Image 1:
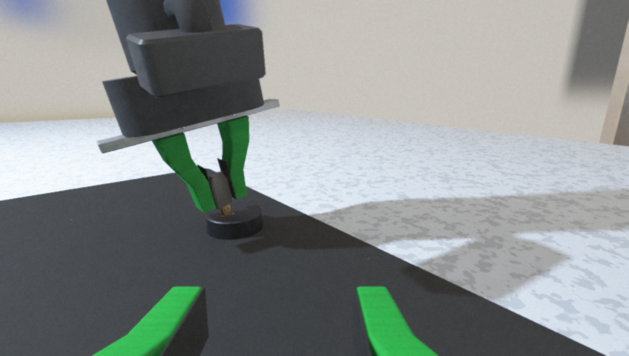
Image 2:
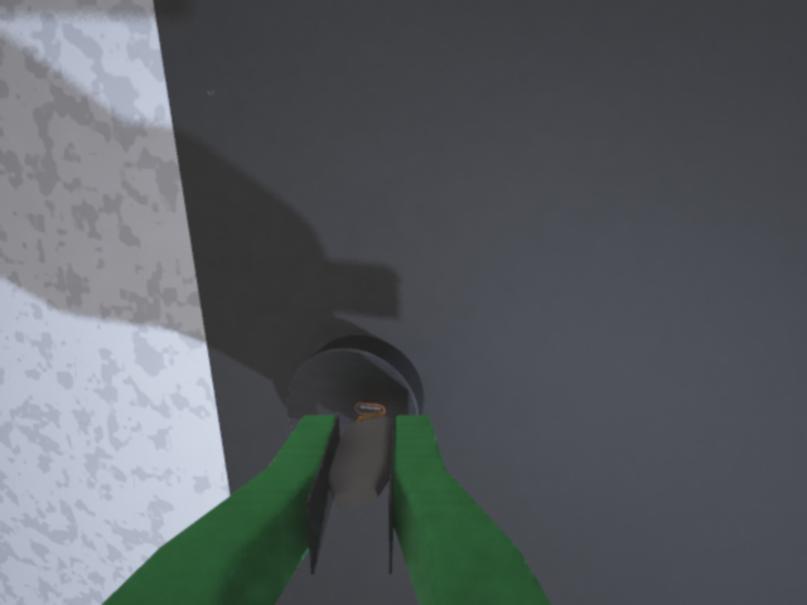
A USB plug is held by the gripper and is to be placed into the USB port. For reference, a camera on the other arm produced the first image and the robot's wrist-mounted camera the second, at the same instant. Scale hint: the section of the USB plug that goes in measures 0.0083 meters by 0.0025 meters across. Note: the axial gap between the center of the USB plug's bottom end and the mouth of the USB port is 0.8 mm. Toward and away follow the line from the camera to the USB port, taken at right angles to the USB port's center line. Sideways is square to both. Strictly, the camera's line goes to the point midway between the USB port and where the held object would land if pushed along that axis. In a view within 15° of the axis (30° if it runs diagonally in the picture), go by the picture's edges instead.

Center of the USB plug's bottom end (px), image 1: (226, 212)
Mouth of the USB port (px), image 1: (227, 214)
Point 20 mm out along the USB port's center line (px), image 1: (225, 189)
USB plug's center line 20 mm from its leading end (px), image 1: (219, 189)
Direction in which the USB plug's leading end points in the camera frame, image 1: [0.14, 0.91, 0.38]
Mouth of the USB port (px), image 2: (369, 409)
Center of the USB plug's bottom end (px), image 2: (370, 416)
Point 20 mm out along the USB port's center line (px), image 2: (348, 450)
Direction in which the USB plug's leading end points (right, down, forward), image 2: [0.00, -0.21, 0.98]
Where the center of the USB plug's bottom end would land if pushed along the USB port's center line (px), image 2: (370, 415)
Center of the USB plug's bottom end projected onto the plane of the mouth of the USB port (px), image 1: (226, 213)
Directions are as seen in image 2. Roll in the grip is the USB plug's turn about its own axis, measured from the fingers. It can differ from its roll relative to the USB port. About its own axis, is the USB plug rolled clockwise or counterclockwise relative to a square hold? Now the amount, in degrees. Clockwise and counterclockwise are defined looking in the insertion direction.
17 degrees counterclockwise
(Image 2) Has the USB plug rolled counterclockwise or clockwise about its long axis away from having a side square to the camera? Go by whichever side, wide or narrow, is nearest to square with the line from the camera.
Counterclockwise
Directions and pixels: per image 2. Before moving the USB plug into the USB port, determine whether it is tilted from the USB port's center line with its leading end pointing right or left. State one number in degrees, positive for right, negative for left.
-9
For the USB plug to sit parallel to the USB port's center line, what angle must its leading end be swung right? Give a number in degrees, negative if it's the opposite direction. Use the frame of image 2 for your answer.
9
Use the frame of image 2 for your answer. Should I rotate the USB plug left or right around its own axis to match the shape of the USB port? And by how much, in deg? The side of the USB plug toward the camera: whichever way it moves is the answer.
17 degrees right
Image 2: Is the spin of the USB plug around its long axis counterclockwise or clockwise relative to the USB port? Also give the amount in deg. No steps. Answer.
17 degrees counterclockwise
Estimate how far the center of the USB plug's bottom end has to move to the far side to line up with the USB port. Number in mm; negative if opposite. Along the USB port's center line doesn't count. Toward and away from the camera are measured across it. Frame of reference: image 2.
-1.6
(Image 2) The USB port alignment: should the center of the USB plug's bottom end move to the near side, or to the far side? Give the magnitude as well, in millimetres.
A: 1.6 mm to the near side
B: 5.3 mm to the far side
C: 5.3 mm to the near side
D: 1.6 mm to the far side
A
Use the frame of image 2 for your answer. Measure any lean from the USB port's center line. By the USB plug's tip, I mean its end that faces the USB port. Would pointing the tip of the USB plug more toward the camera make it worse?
No
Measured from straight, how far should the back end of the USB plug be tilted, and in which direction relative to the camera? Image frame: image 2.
5°, away from the camera
